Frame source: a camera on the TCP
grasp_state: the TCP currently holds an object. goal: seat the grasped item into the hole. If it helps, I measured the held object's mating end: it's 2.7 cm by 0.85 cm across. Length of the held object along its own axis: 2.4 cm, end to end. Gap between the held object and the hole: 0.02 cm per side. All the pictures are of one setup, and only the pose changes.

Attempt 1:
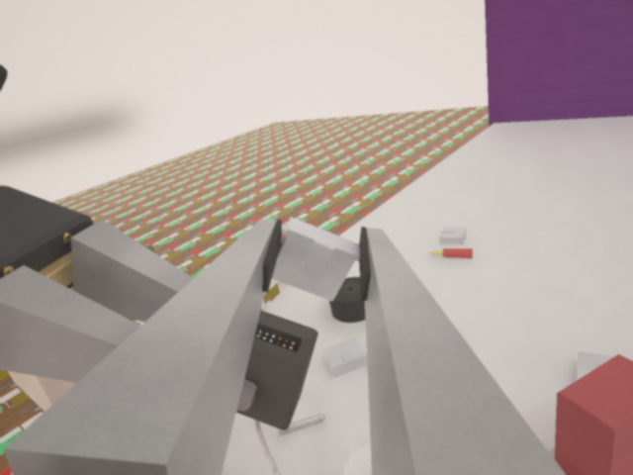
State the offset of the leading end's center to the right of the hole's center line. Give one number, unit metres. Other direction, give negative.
0.0082
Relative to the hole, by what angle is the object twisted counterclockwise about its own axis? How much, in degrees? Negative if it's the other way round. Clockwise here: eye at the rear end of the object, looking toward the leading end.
11.4
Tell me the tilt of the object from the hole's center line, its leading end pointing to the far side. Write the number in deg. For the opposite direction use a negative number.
1.9
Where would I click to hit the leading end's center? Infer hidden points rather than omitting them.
(301, 283)
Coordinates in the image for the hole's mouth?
(269, 334)
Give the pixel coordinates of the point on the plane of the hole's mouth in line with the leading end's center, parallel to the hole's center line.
(288, 336)
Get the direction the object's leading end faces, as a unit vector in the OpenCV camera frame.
[-0.38, 0.78, 0.50]

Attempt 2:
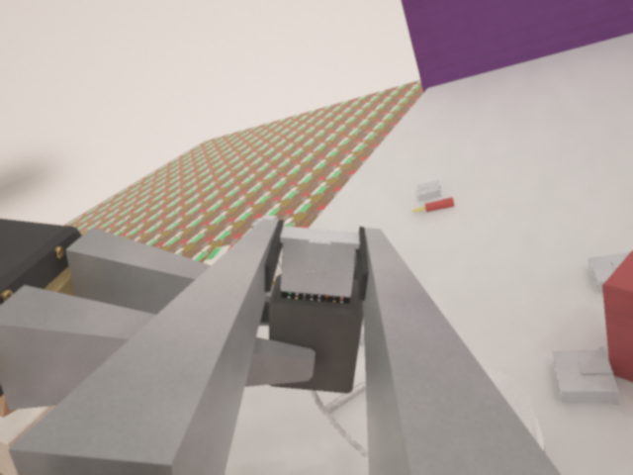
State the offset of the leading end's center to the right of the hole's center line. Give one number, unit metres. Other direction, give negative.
0.0000
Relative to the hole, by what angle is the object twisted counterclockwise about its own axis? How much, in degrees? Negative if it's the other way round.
0.0
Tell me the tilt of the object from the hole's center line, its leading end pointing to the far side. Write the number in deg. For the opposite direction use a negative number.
0.0
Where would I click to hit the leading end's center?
(316, 288)
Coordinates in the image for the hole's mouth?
(315, 294)
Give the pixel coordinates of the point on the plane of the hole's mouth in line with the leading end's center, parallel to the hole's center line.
(315, 294)
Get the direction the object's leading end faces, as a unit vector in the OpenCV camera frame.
[-0.07, 0.89, 0.46]

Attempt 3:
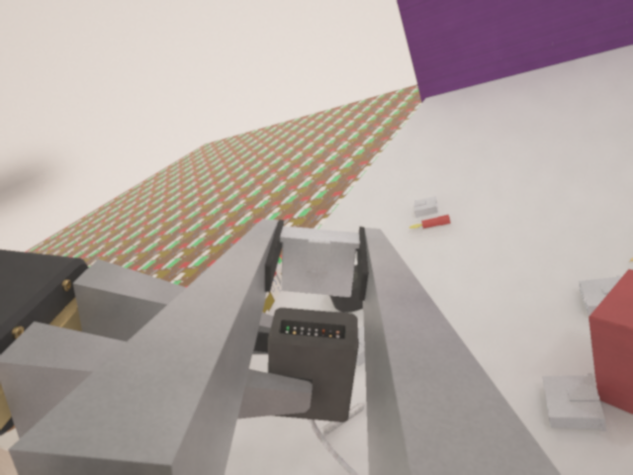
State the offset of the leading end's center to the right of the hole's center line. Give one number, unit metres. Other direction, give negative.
0.0000
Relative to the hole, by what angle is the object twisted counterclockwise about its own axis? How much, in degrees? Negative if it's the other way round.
0.0
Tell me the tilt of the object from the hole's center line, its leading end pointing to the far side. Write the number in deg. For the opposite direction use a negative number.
-0.4
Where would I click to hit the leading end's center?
(316, 288)
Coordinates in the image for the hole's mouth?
(312, 329)
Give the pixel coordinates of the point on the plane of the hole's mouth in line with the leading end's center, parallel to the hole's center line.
(312, 329)
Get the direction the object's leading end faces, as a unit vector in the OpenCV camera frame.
[-0.07, 0.89, 0.45]

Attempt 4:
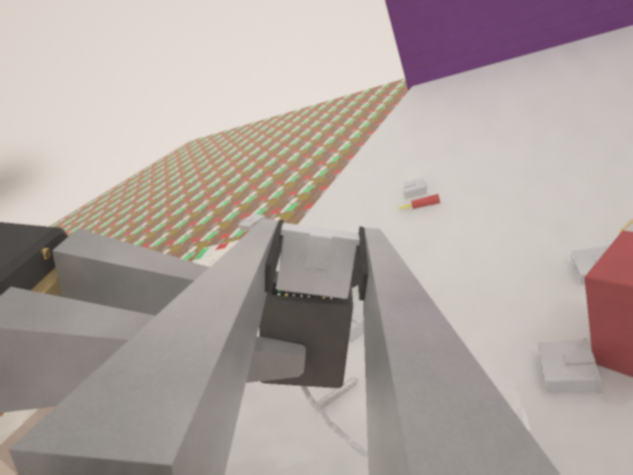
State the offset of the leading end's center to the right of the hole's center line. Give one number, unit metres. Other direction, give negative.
0.0026
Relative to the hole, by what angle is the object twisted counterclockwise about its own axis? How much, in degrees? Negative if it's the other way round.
0.0
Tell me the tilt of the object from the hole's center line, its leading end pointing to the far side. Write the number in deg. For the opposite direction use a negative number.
-10.8
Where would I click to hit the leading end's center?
(312, 289)
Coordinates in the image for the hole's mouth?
(305, 290)
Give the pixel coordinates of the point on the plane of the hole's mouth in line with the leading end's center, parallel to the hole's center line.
(311, 299)
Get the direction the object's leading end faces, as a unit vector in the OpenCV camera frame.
[-0.14, 0.95, 0.28]

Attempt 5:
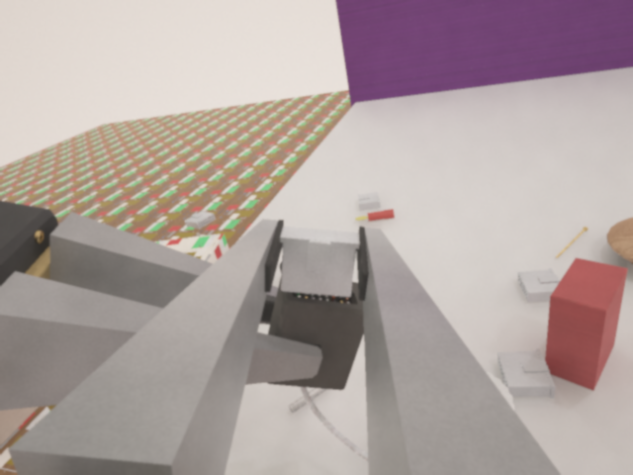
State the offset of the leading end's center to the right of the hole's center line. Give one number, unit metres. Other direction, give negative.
-0.0039
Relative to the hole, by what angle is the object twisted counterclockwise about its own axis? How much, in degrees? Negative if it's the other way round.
-9.7
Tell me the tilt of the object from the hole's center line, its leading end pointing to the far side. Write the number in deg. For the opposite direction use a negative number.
3.3
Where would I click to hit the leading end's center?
(316, 288)
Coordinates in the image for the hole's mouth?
(324, 294)
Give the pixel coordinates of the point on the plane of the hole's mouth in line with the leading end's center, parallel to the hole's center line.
(313, 300)
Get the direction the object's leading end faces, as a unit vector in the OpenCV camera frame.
[-0.07, 0.89, 0.46]

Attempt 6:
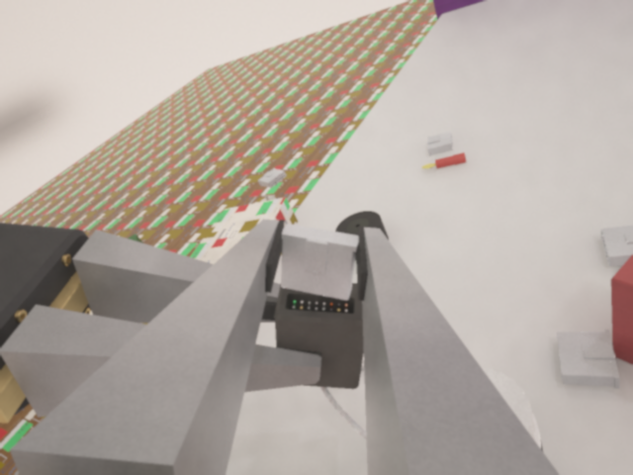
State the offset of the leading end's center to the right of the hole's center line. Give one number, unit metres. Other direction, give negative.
-0.0019
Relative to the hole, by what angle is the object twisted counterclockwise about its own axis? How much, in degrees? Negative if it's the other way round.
-10.7
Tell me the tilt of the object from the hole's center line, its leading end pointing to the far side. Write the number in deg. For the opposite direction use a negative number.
-9.5
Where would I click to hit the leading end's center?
(316, 288)
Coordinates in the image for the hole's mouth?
(320, 303)
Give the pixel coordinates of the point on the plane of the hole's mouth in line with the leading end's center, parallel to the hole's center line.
(315, 300)
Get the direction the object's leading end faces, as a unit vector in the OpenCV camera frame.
[-0.07, 0.89, 0.46]

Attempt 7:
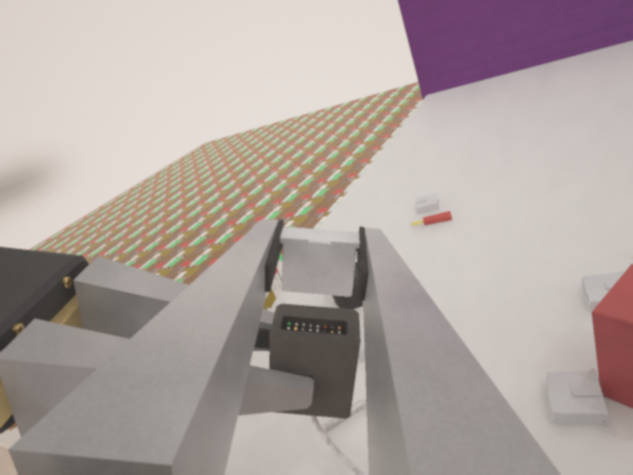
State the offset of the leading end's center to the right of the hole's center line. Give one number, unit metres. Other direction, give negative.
0.0000
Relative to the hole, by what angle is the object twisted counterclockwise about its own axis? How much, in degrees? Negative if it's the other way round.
0.0
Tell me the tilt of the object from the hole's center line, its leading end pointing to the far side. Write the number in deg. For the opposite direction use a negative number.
0.0
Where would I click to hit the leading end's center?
(317, 288)
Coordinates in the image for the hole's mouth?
(314, 325)
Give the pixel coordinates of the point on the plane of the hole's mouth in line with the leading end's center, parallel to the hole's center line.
(314, 325)
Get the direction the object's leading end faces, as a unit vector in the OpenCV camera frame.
[-0.05, 0.89, 0.46]

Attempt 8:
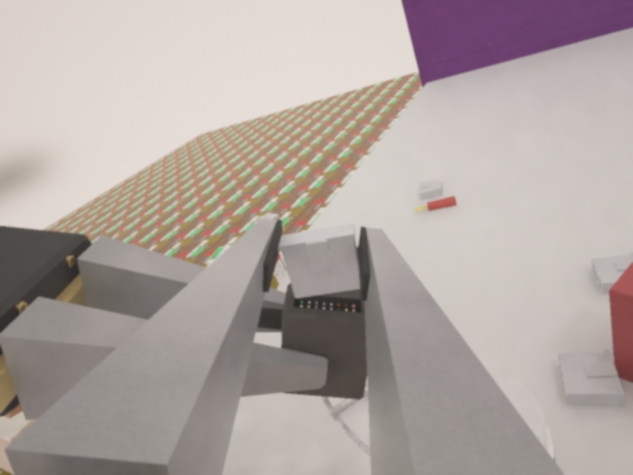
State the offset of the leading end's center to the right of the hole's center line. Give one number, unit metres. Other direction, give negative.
0.0000
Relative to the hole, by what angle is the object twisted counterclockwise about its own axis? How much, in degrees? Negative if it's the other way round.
-0.6
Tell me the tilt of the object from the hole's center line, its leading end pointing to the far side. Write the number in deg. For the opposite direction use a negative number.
-0.5
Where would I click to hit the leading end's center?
(329, 287)
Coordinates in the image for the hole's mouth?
(327, 303)
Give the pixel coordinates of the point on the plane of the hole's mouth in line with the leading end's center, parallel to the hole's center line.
(327, 303)
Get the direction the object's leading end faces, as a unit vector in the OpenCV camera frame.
[0.22, 0.87, 0.44]
